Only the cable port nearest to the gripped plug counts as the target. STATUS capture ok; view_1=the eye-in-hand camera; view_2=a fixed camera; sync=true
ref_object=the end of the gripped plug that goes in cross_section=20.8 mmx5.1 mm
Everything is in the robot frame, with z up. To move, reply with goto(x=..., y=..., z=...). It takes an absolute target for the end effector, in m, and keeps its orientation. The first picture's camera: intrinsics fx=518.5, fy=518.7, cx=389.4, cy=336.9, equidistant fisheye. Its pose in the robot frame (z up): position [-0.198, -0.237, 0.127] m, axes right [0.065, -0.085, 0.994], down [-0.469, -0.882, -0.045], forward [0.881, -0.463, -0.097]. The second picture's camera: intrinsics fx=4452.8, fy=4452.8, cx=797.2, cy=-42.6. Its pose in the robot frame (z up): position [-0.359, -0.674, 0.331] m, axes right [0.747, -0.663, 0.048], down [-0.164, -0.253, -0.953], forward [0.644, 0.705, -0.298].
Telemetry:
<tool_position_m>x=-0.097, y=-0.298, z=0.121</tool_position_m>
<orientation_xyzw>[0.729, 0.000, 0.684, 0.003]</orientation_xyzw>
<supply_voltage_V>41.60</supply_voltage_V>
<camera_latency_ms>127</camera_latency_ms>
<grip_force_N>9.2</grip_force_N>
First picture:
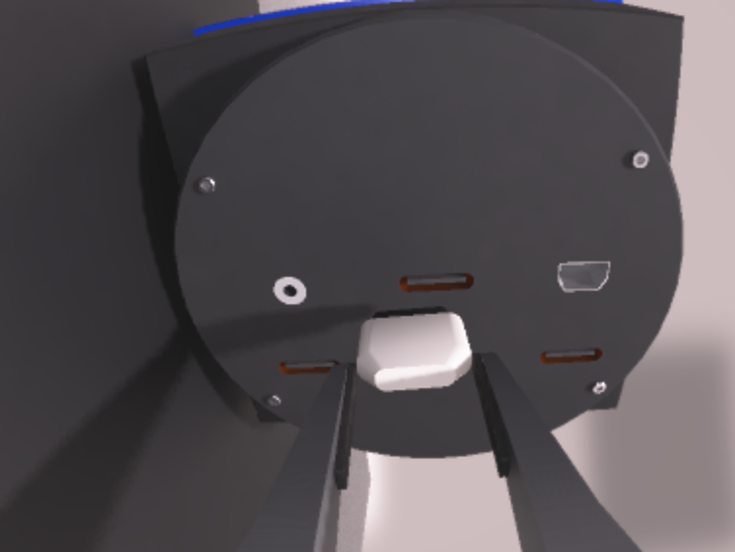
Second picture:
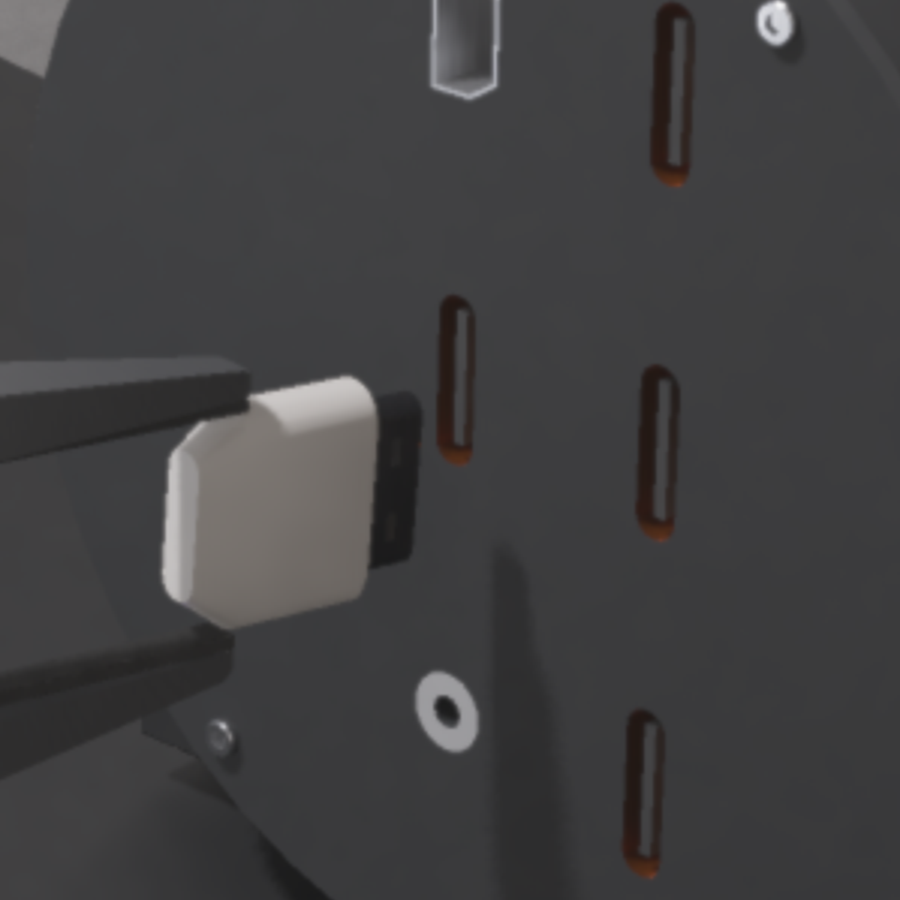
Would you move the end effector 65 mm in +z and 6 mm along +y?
goto(x=-0.097, y=-0.292, z=0.186)
